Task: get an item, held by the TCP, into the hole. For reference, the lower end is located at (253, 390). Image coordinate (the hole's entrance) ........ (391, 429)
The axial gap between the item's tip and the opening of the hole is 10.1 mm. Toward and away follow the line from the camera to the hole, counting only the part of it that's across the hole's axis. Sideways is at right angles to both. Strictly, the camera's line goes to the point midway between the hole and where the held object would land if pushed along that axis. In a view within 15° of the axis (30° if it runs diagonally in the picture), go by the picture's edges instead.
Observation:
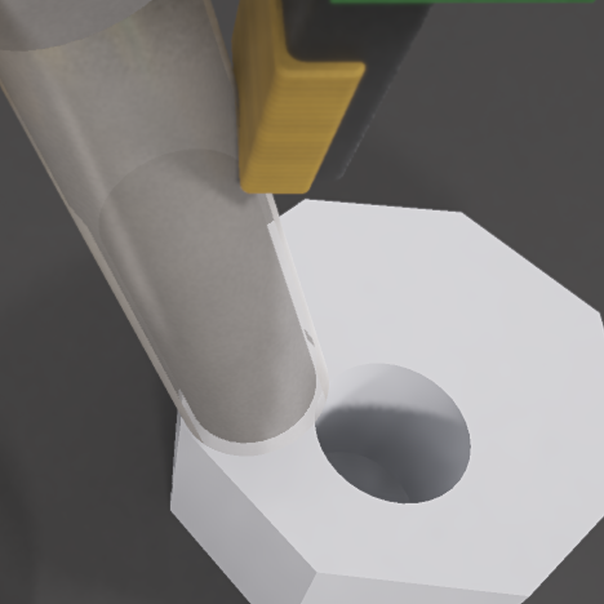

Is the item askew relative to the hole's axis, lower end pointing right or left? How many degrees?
right, 20°
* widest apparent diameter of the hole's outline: 164 px
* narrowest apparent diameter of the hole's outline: 131 px
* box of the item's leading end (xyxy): [187, 334, 322, 451]
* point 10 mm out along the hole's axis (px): (404, 405)
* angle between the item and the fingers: 29°
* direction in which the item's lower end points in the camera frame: [0.34, 0.66, 0.67]
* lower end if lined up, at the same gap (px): (404, 404)
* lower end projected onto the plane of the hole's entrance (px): (247, 415)
